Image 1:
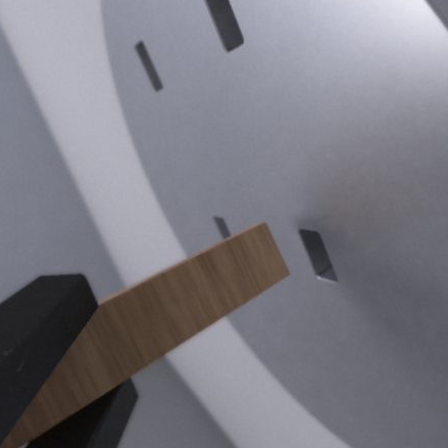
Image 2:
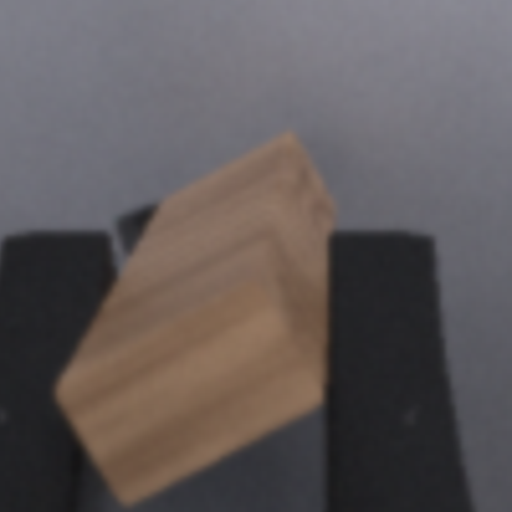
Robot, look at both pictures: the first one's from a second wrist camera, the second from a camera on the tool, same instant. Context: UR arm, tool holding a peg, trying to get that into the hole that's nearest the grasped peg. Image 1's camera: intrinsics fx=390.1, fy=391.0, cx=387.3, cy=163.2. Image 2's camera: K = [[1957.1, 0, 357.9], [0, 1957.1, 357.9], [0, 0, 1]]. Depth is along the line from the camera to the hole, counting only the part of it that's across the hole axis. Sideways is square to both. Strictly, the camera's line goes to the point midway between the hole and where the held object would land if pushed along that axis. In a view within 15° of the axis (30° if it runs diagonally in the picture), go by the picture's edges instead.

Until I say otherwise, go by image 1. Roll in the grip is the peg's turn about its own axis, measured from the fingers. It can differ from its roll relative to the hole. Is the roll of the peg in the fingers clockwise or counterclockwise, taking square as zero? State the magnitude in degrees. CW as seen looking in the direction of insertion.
28.7 degrees counterclockwise

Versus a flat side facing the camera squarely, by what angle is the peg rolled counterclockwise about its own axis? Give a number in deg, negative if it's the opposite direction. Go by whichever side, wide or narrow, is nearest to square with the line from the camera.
-8.4

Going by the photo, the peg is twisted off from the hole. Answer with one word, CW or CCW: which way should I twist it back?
CW

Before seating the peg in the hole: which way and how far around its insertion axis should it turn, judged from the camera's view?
clockwise 12.0°

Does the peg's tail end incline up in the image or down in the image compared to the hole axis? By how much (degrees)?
3.2 degrees up

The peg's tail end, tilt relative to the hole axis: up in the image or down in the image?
Up
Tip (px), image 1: (270, 249)
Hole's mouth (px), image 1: (317, 256)
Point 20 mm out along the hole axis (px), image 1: (230, 319)
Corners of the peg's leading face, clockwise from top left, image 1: (251, 225), (265, 221), (290, 275), (275, 275)
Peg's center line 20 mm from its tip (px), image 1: (164, 309)
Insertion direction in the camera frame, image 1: [0.63, -0.39, 0.67]
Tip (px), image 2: (248, 206)
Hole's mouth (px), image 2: (199, 243)
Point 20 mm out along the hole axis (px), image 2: (160, 304)
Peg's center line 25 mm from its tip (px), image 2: (226, 277)
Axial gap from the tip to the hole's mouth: 7.4 mm
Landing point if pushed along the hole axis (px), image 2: (259, 187)
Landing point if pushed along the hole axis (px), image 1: (300, 230)
